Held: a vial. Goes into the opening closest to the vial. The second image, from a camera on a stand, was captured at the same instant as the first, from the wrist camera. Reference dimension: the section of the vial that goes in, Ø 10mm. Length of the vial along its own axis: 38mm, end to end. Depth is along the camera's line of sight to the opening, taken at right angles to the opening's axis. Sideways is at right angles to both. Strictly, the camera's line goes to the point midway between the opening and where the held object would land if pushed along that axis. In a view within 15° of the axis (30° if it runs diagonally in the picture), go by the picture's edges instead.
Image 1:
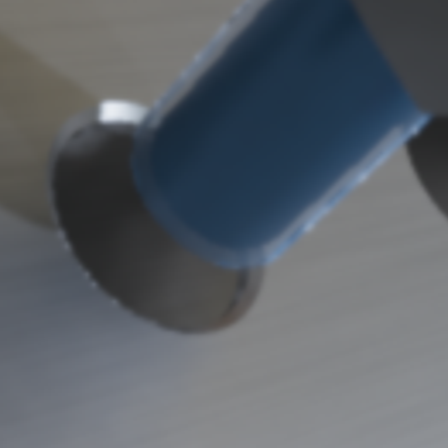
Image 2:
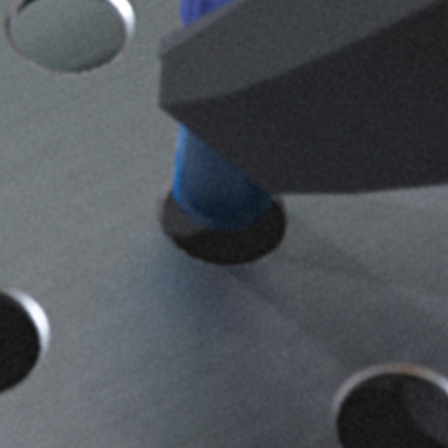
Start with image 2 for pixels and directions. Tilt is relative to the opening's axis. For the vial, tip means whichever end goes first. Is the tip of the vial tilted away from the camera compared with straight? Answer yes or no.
yes
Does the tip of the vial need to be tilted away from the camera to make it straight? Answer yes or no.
no
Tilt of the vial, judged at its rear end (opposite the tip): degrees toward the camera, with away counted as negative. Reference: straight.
7°
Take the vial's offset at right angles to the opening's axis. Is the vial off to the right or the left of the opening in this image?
The left
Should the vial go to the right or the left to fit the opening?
It should go to the right.
